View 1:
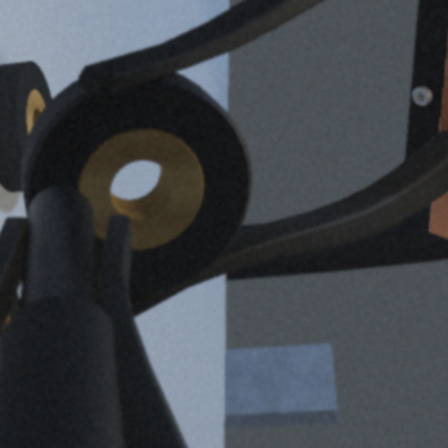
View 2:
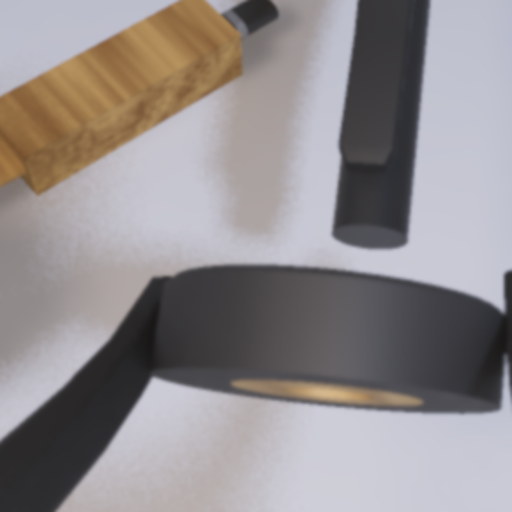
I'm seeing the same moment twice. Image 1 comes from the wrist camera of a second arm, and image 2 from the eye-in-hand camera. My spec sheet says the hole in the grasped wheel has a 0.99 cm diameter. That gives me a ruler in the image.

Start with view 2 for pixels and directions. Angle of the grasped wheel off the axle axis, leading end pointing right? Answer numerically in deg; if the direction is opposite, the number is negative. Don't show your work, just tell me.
0

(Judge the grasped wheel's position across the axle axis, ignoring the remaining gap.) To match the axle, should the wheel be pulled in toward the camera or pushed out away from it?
Pushed out

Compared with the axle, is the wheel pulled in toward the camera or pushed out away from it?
Pulled in

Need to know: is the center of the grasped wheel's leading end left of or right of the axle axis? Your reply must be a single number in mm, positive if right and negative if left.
-2.7

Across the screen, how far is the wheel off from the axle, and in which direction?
2.7 mm to the left

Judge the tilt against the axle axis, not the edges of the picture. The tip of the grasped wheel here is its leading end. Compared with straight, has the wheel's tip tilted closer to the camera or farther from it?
Closer to the camera.

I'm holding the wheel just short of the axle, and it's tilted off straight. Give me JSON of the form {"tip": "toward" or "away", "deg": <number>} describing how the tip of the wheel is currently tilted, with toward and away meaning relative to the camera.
{"tip": "toward", "deg": 6}

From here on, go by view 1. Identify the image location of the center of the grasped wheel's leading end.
(141, 190)

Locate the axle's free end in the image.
(60, 216)

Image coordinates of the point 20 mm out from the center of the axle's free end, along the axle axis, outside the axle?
(61, 171)

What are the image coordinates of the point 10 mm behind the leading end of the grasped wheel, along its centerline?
(131, 171)

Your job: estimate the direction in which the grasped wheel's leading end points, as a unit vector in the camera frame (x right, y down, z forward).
[0.20, 0.24, -0.95]

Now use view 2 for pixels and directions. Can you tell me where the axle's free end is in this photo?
(369, 237)

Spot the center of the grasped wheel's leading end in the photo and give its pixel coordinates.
(339, 300)

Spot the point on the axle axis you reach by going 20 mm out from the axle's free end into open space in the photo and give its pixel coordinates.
(352, 400)

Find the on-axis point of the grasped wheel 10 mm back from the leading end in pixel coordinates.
(328, 392)

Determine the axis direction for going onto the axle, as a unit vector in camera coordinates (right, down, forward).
[0.07, -0.93, 0.36]

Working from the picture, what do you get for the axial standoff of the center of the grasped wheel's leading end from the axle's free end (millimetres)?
11.5 mm

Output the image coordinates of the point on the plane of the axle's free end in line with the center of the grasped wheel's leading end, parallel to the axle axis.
(350, 201)

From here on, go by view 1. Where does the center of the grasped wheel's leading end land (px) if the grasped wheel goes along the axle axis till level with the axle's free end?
(147, 217)
